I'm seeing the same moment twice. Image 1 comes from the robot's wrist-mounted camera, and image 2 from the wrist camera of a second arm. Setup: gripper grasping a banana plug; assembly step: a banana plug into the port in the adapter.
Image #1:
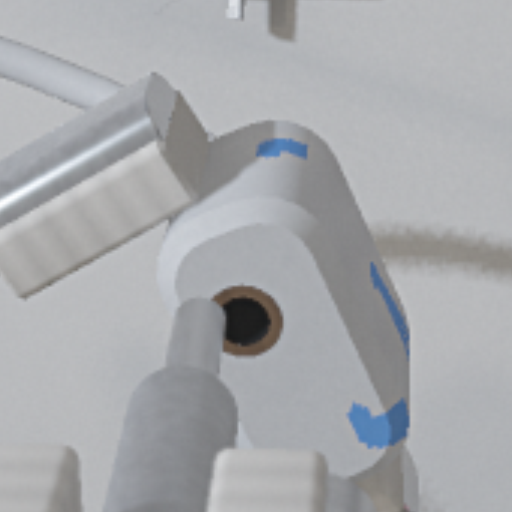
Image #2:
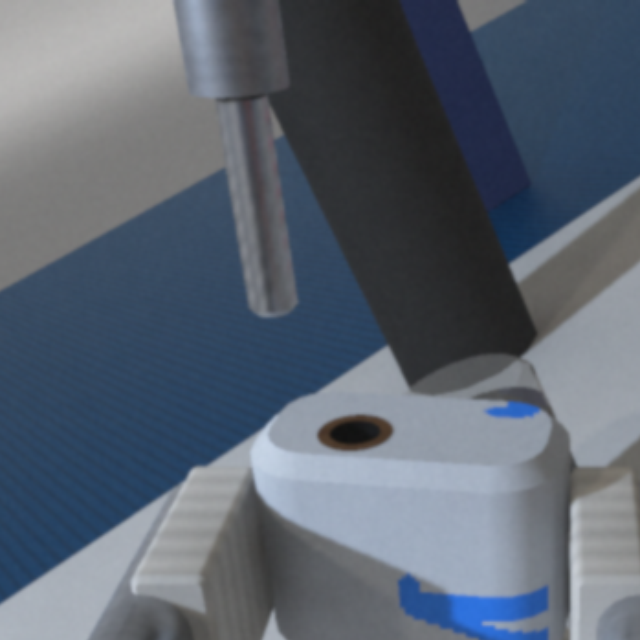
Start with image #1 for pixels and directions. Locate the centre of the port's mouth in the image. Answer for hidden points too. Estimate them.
(243, 321)
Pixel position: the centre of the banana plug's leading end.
(200, 318)
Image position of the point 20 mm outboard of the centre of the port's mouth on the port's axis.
(224, 437)
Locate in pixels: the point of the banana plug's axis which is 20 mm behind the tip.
(180, 429)
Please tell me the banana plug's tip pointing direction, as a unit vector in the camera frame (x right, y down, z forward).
[-0.03, -0.43, 0.90]
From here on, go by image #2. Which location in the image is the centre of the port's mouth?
(355, 432)
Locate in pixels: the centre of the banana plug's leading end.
(274, 311)
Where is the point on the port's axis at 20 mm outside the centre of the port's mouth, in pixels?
(333, 210)
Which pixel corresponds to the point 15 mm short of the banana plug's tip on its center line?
(246, 128)
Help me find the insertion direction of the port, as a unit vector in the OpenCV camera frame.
[0.00, 0.87, 0.50]
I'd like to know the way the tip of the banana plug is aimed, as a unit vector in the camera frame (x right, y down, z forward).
[0.04, 0.89, 0.45]
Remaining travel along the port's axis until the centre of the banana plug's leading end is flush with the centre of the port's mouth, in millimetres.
11.1 mm
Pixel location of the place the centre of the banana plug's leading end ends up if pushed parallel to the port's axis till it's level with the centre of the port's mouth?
(289, 428)
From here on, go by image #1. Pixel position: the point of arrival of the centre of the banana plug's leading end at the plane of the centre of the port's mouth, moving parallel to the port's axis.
(212, 260)
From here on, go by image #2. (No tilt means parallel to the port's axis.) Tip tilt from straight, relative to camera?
3° toward the camera.
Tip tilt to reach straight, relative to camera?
3° away from the camera.
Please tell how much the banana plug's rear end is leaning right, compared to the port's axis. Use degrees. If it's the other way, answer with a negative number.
-1
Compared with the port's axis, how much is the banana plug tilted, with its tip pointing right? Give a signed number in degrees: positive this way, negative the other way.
1
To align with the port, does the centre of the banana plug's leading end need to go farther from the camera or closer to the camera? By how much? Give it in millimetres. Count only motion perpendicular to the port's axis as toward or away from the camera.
2.0 mm closer
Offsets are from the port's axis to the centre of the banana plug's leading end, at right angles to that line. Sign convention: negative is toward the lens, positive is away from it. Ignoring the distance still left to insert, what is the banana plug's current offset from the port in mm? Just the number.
2.0
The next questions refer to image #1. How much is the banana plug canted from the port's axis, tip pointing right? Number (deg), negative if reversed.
-1
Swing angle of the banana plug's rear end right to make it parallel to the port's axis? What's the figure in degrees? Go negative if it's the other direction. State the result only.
-1
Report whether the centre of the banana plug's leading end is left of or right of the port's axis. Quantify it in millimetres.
3.4 mm left
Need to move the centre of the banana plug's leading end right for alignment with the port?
Yes
